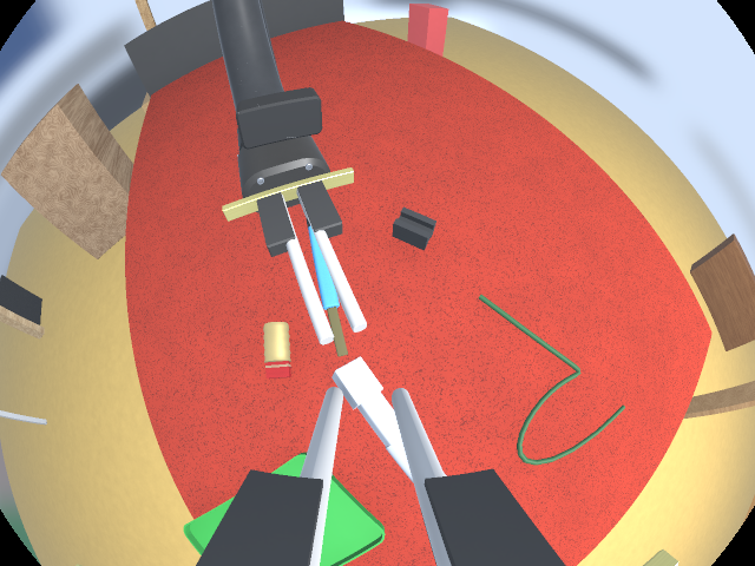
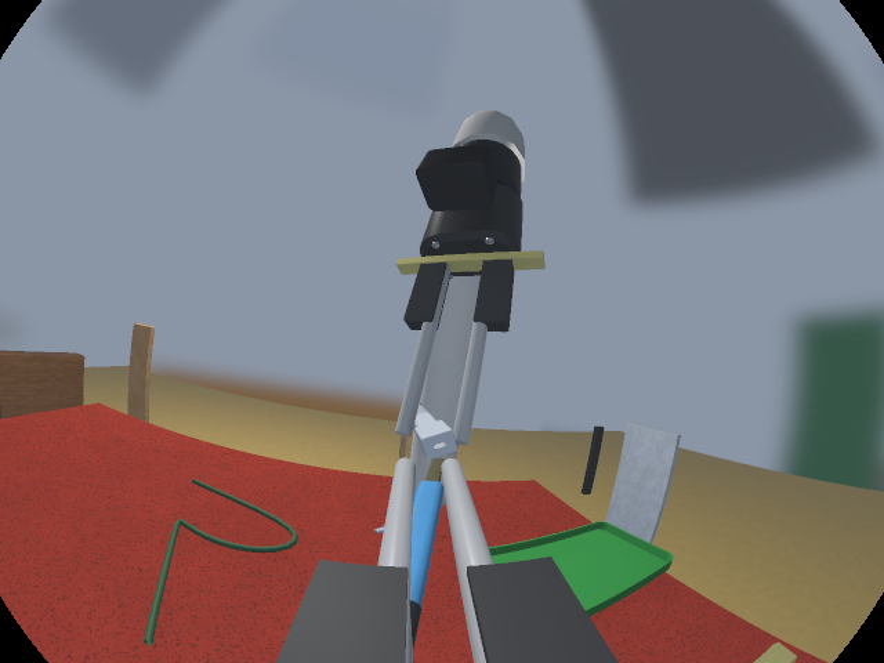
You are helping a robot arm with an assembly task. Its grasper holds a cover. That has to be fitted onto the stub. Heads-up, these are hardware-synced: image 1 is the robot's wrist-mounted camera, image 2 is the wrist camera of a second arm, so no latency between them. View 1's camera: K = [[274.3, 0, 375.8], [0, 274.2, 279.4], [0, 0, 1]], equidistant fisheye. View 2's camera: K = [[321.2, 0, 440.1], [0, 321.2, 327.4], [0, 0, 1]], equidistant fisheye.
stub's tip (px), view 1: (343, 355)
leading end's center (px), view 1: (345, 367)
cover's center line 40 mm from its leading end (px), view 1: (398, 439)
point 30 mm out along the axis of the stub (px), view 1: (359, 417)
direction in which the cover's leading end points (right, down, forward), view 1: [-0.58, -0.73, 0.37]
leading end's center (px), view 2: (440, 445)
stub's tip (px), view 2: (438, 459)
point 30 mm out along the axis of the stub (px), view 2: (443, 437)
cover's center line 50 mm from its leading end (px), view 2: (418, 417)
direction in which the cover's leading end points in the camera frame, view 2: [0.25, -0.03, -0.97]
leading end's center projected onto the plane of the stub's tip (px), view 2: (438, 450)
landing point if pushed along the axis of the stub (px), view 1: (342, 353)

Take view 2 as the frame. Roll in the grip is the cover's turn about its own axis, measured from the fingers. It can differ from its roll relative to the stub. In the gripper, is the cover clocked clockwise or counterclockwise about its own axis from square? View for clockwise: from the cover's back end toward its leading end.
clockwise

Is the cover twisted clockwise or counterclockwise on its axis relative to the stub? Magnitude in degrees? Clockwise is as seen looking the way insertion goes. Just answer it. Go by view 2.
clockwise, 15.5 degrees

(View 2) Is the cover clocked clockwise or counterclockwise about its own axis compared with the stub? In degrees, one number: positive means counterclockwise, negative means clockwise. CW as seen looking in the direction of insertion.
-15.5

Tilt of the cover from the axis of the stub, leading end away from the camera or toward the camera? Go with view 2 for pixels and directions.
toward

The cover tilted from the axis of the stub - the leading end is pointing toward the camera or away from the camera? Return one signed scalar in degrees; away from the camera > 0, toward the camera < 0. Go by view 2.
-4.9

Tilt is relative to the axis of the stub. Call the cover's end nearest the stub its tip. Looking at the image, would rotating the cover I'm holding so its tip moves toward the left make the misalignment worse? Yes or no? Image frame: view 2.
No

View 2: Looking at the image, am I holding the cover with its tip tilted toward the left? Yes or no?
No

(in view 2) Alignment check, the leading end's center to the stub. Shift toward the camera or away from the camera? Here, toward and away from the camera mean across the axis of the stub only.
away

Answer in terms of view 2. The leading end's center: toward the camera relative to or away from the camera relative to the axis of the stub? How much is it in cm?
toward, 0.39 cm
